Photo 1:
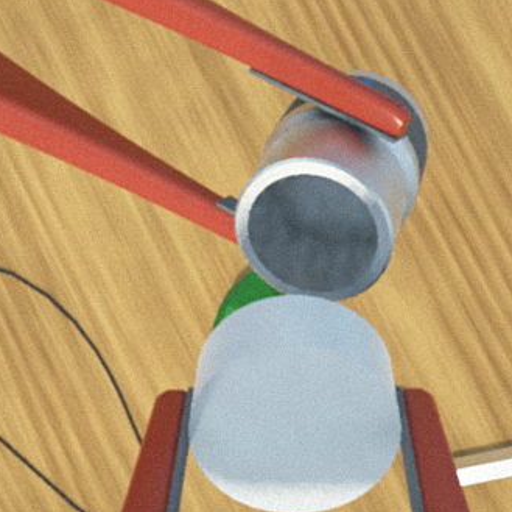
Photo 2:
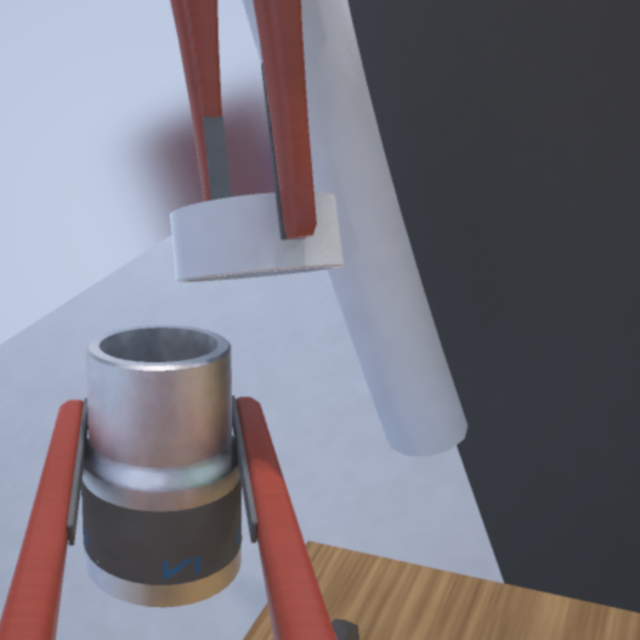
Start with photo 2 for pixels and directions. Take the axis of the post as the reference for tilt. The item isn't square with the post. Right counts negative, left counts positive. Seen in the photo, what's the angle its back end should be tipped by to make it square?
-5°

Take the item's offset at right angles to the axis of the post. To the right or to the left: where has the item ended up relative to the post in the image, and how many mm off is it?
To the right, 18.5 mm

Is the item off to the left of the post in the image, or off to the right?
It's off to the right.

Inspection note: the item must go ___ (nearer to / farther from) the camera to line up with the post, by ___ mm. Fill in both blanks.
Nearer to, 6.3 mm

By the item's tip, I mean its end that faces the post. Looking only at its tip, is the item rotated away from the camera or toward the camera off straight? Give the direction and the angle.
Toward the camera, 13°

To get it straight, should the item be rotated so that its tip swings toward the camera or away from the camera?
Away from the camera
